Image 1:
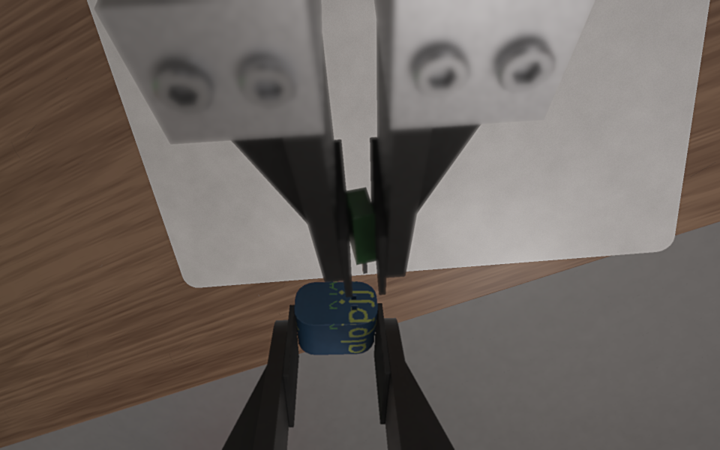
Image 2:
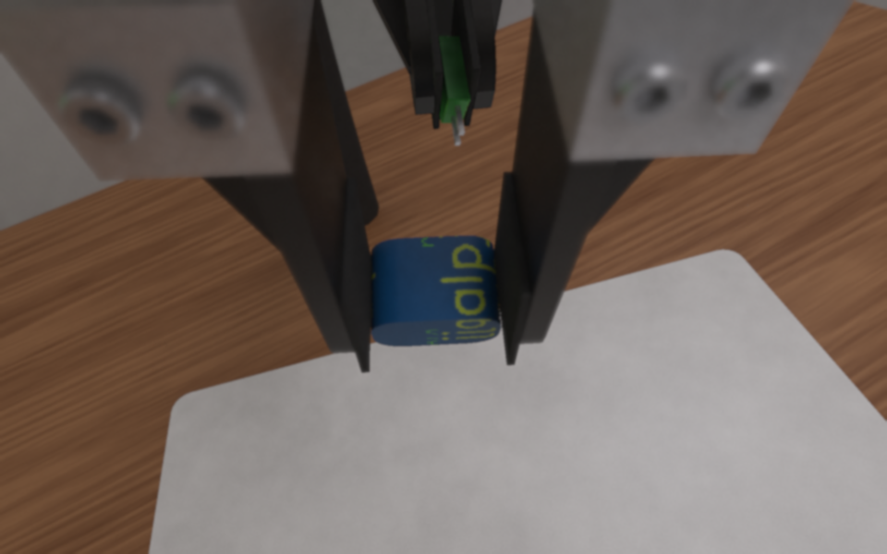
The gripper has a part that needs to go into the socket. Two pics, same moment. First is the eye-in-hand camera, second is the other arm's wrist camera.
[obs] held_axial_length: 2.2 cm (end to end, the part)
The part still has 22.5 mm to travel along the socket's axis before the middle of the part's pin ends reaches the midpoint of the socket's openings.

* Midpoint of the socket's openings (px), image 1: [354, 302]
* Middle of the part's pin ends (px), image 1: [363, 265]
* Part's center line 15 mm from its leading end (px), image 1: [360, 225]
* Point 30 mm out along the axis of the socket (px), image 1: [357, 227]
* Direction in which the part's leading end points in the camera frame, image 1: [0.04, 0.65, 0.76]
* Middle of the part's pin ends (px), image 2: [459, 138]
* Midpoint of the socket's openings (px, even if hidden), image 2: [458, 252]
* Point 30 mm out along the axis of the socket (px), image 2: [449, 125]
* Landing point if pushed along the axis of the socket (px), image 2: [467, 239]
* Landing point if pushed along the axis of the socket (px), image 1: [360, 318]
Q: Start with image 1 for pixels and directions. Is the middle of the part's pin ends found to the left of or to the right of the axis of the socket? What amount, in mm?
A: 2 mm right
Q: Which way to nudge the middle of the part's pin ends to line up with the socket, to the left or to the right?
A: Left
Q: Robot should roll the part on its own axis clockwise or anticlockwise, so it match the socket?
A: clockwise
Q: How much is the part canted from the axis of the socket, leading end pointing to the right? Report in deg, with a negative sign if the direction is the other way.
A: 4
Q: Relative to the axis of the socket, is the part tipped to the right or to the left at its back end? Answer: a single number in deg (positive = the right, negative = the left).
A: -4
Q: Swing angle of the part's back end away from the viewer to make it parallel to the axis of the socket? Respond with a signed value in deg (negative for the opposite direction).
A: 5
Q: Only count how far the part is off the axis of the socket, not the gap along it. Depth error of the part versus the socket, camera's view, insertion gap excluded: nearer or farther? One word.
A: nearer
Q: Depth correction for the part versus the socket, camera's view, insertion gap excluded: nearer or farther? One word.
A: farther
